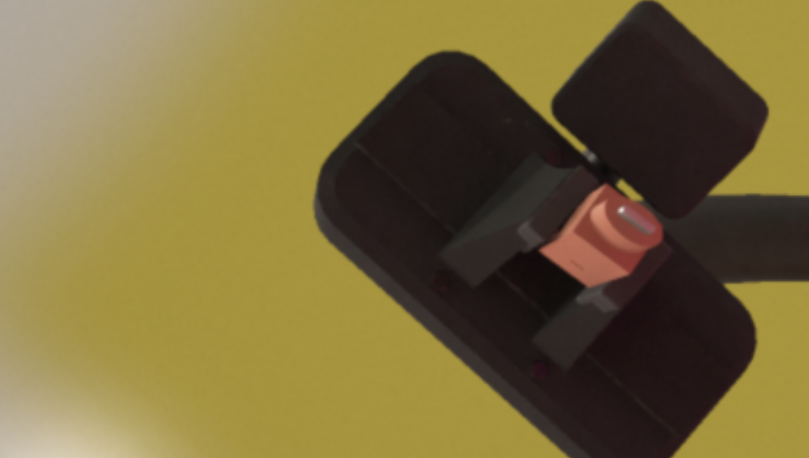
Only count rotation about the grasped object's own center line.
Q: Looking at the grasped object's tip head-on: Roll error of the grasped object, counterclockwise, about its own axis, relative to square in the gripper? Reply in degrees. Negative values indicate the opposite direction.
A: +6
